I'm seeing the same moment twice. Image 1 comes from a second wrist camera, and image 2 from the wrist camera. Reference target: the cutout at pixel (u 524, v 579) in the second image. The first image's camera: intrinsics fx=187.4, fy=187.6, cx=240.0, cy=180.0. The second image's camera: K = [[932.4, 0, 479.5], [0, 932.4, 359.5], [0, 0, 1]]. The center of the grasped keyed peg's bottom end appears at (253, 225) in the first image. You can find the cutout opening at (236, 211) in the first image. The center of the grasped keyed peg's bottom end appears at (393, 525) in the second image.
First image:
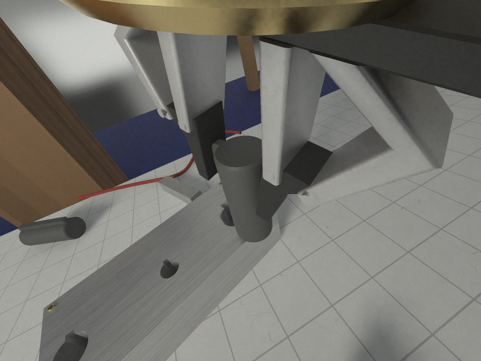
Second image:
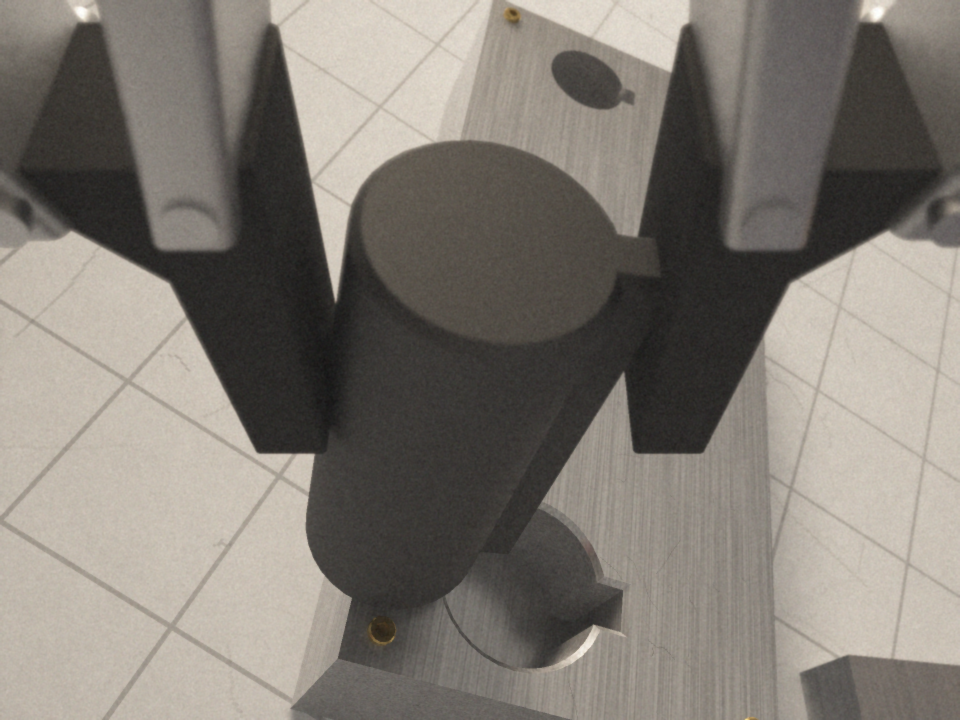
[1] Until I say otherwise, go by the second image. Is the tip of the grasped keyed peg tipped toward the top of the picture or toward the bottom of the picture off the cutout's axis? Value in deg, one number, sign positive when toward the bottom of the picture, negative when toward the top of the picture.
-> 1
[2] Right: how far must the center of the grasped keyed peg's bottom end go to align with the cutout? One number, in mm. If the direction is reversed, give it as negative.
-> 23
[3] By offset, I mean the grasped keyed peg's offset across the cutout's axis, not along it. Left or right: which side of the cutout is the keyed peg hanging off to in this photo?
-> left
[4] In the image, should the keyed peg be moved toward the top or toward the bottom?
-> Bottom
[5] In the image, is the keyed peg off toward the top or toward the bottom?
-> Top
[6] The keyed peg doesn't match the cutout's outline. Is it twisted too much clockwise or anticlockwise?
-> anticlockwise
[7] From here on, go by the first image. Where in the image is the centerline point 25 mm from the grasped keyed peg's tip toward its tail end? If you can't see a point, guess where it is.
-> (250, 206)
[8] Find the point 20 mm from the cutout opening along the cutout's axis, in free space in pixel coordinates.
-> (230, 195)
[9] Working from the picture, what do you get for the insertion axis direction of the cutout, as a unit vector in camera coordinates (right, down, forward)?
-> [0.24, 0.76, 0.61]
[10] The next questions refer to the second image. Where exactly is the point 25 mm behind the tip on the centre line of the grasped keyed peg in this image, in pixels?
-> (418, 453)
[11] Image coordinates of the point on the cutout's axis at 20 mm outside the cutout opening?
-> (577, 538)
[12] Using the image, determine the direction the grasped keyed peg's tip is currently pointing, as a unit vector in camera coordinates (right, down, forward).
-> [-0.21, 0.54, 0.81]
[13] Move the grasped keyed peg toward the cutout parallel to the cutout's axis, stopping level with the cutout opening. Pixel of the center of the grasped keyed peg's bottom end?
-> (390, 530)
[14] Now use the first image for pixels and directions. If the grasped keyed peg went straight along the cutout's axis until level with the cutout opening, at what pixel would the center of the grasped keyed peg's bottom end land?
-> (254, 227)
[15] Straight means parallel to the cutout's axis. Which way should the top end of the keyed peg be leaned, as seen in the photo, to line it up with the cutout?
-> Left
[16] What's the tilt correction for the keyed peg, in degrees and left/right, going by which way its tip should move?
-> 4° right
